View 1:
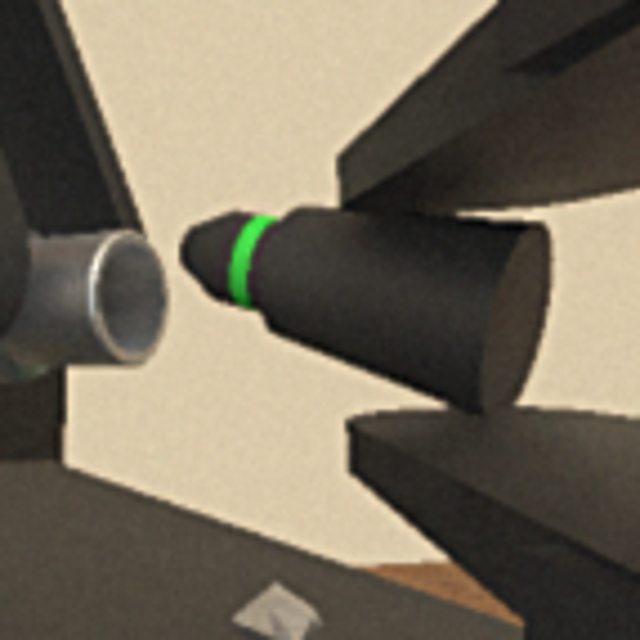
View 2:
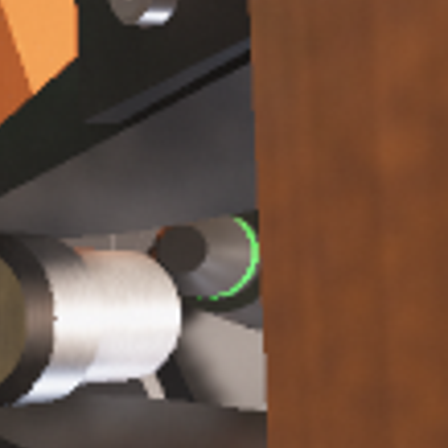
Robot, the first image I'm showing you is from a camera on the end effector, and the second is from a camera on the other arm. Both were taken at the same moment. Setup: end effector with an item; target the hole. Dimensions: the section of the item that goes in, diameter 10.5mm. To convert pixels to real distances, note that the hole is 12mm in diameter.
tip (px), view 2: (182, 249)
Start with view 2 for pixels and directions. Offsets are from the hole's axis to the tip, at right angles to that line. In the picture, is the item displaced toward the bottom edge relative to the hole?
No
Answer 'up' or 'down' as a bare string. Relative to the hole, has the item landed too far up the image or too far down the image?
up
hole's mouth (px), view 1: (134, 299)
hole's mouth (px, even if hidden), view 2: (124, 314)
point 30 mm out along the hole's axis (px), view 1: (392, 287)
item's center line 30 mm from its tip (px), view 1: (440, 305)
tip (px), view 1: (193, 248)
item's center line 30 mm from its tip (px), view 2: (255, 261)
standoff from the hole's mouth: 3.3 mm
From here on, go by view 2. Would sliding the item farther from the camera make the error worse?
No
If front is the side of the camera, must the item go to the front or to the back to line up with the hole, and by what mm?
To the back, 5.3 mm.
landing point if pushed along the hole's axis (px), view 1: (169, 250)
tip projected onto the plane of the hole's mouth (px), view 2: (165, 249)
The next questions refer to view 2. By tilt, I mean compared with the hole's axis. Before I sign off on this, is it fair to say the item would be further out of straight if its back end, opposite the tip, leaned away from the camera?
Yes
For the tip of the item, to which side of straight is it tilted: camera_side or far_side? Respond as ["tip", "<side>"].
["tip", "camera_side"]
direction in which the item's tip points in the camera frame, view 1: [-0.83, -0.21, 0.52]
